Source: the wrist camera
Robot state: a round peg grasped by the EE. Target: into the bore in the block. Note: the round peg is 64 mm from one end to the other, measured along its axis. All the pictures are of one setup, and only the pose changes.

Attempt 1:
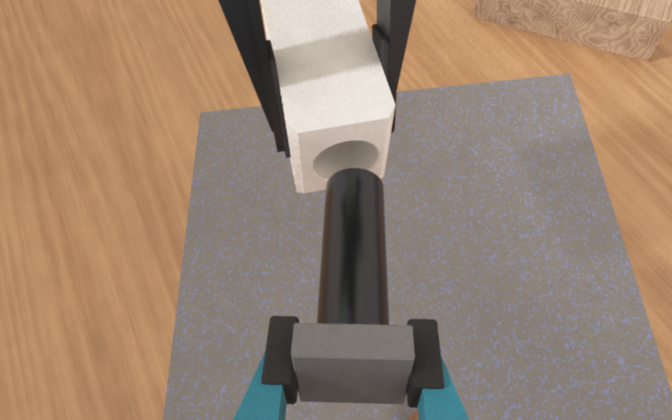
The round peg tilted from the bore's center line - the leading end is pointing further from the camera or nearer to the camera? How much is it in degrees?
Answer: further, 15°
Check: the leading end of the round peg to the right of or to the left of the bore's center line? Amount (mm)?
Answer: 0 mm
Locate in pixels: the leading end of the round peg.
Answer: x=354, y=188
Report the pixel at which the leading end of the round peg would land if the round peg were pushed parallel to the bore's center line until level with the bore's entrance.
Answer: x=346, y=157

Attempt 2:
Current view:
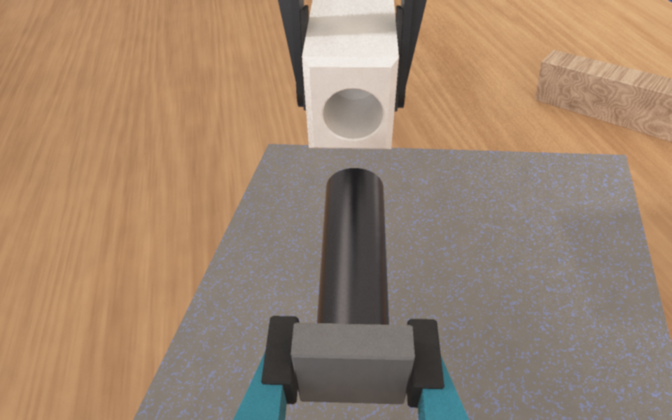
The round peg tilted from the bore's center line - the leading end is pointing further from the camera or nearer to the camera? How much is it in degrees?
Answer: nearer, 2°
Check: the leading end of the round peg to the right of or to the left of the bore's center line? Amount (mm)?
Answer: right, 1 mm
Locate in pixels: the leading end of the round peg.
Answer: x=354, y=188
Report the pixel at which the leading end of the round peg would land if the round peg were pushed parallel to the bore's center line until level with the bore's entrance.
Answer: x=356, y=119

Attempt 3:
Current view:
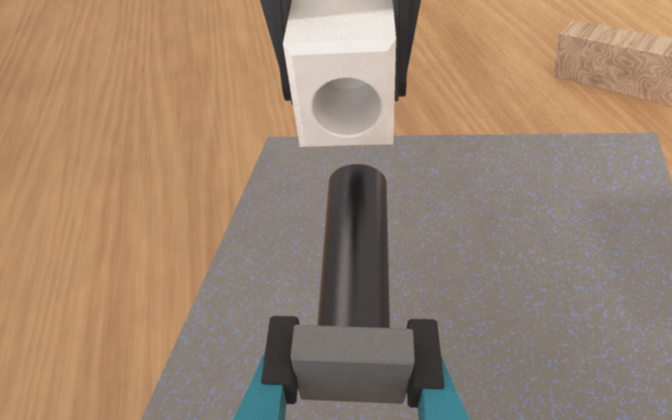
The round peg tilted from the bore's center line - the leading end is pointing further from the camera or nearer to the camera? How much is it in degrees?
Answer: nearer, 2°
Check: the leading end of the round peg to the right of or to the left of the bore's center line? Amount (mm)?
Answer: right, 4 mm
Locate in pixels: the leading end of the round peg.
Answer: x=357, y=184
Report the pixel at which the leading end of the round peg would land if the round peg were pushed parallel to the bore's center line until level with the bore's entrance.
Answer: x=357, y=143
